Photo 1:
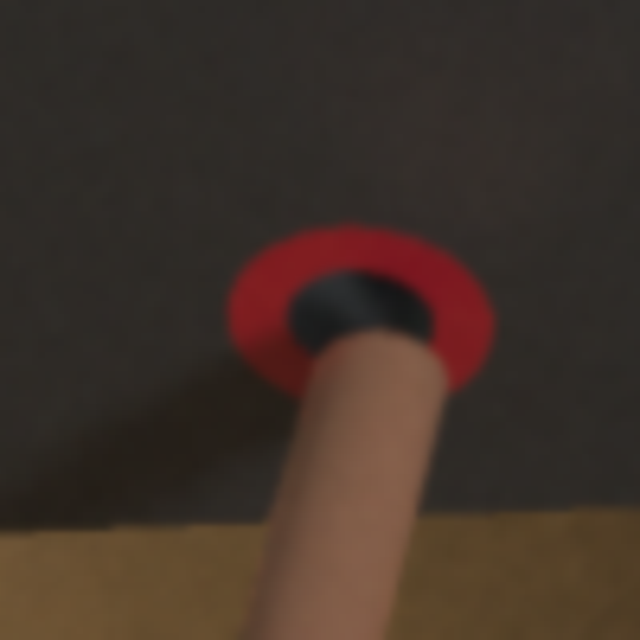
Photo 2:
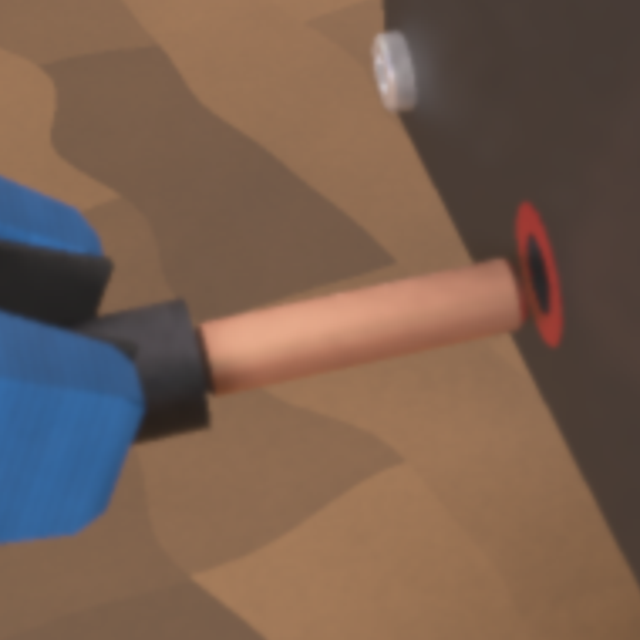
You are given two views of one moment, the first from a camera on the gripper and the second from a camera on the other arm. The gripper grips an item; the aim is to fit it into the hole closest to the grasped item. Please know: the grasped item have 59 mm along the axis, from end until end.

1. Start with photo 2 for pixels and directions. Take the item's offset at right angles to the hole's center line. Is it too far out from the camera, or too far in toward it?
Too far in toward the camera, 0.7 mm.
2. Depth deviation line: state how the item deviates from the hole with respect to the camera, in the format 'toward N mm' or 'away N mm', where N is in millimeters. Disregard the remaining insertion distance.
toward 0.7 mm
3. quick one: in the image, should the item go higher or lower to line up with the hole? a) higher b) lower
a
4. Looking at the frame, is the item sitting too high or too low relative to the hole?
Too low
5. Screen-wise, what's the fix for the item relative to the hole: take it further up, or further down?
Take it further up on the screen.
